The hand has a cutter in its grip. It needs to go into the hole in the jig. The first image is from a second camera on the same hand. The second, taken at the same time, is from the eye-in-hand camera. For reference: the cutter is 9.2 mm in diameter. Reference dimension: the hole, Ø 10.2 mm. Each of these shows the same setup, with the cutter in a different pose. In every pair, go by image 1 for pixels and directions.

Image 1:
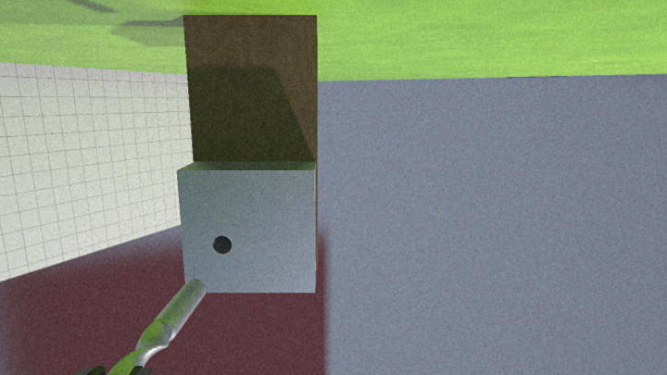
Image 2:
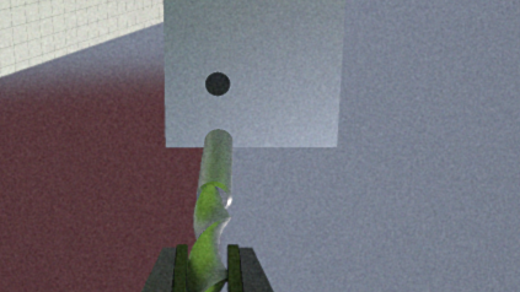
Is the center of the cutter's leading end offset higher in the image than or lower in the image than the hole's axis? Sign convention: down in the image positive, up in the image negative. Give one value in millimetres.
+2.4
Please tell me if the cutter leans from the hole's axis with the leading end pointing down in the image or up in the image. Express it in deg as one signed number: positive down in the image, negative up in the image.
-0.1
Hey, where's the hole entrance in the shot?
(222, 244)
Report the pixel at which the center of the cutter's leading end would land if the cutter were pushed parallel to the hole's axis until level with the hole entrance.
(221, 249)
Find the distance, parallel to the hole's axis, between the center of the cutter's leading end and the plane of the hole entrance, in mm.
51.3 mm

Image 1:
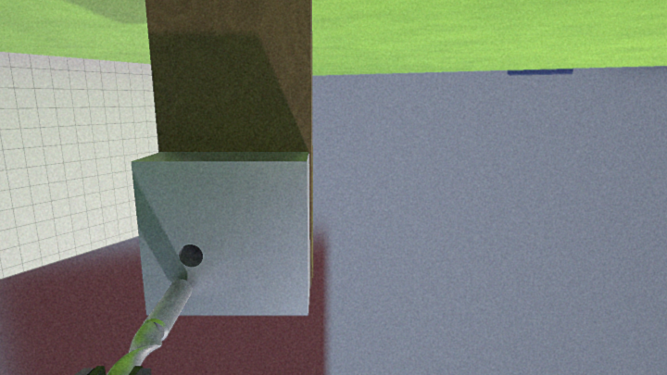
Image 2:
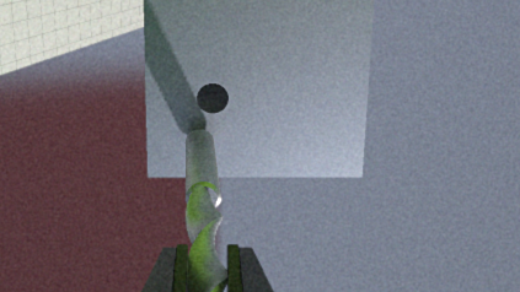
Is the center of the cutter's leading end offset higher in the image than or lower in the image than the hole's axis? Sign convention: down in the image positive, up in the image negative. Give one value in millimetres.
+13.6
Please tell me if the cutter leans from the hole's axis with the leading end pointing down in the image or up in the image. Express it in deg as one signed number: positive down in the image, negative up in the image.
0.0
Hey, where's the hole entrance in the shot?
(190, 255)
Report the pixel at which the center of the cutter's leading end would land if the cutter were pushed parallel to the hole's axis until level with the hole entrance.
(183, 285)
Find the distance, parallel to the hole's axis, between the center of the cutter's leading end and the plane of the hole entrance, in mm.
2.7 mm

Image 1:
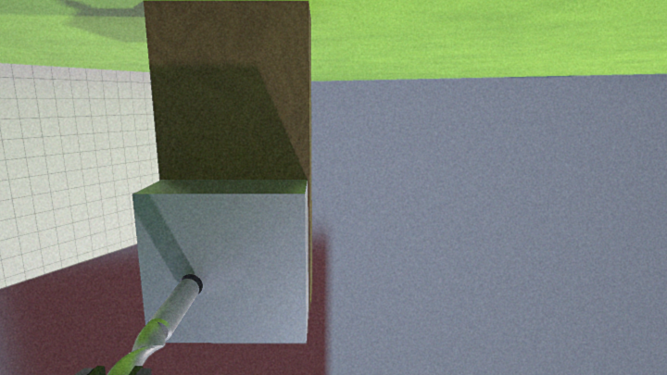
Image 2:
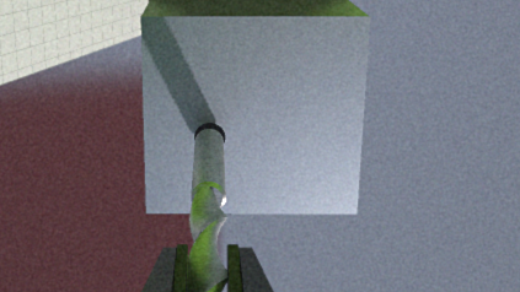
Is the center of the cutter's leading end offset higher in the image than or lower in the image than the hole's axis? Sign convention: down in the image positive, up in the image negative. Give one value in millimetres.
+0.1
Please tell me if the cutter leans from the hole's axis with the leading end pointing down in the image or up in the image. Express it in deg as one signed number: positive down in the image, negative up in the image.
-0.1
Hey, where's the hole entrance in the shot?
(191, 285)
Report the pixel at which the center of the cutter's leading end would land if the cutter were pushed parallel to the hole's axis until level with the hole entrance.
(190, 285)
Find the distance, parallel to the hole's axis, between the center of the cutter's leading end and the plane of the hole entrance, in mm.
2.7 mm

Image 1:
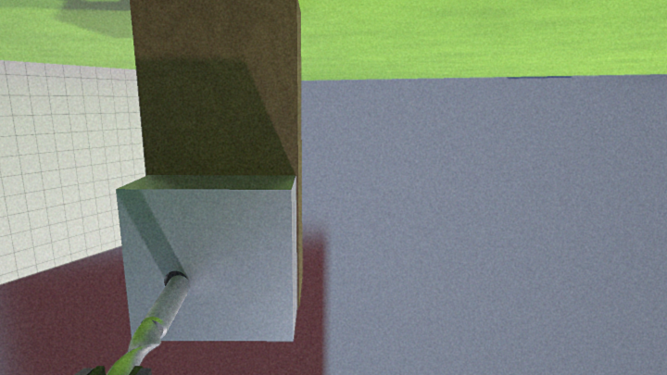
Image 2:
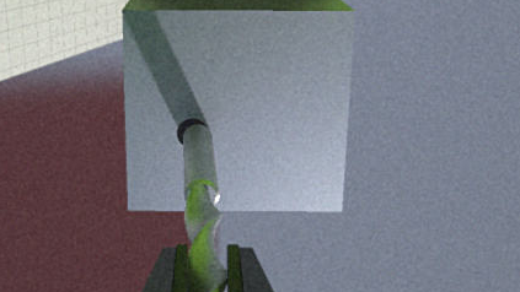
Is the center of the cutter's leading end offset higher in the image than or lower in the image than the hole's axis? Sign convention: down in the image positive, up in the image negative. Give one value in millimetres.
+1.0
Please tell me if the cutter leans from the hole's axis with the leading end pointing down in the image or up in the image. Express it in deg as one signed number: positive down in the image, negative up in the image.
-1.5
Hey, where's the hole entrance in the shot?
(175, 282)
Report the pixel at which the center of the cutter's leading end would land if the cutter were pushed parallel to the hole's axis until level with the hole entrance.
(180, 284)
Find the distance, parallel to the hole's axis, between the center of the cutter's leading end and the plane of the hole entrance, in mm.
0.3 mm

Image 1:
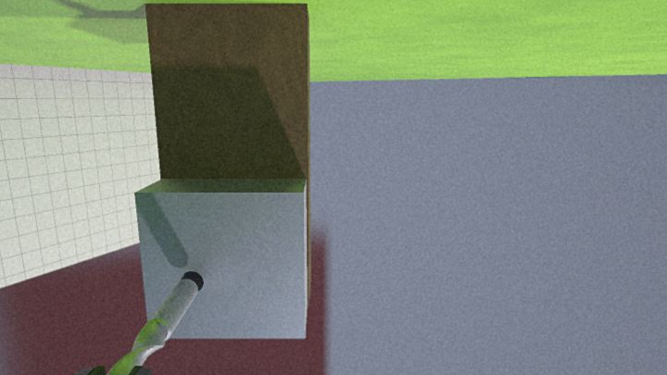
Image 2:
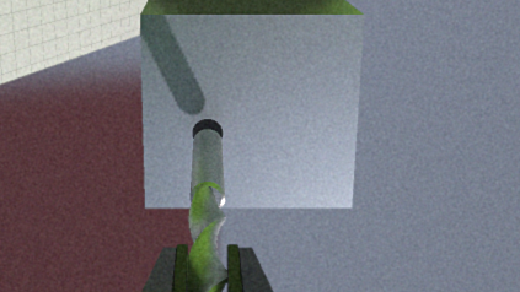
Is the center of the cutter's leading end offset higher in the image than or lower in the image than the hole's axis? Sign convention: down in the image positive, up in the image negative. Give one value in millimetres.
0.0
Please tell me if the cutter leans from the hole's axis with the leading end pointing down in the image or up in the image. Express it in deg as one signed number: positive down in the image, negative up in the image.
0.0
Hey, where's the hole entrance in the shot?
(192, 282)
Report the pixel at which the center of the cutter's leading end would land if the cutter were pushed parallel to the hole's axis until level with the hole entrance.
(192, 282)
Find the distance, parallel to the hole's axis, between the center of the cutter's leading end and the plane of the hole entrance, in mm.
6.8 mm

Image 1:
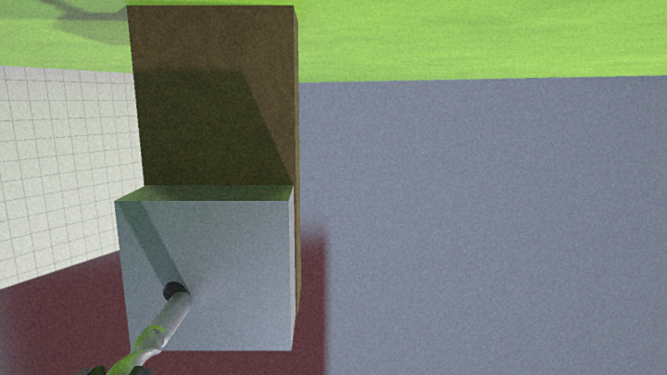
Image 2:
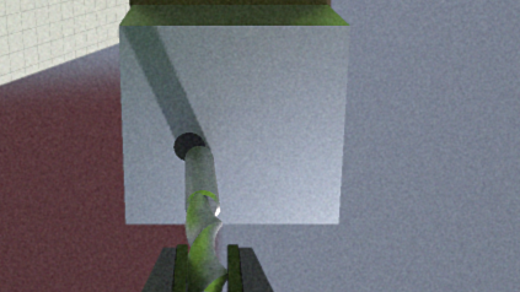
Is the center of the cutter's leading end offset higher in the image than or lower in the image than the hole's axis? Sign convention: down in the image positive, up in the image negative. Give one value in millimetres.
+3.8
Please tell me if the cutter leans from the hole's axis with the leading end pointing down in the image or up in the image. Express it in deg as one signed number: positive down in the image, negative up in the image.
+5.1
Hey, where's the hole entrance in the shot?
(174, 292)
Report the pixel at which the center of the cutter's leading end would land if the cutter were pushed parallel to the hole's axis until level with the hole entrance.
(182, 300)
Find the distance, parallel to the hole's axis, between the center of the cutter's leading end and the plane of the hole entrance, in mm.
0.5 mm
